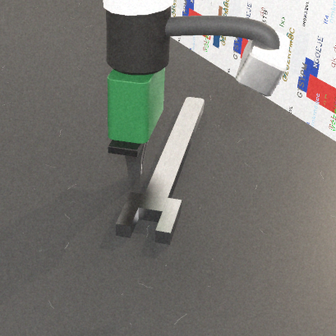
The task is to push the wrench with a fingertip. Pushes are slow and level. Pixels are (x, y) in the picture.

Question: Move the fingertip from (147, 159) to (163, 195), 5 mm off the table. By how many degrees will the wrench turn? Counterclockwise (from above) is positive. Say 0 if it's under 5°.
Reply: 7
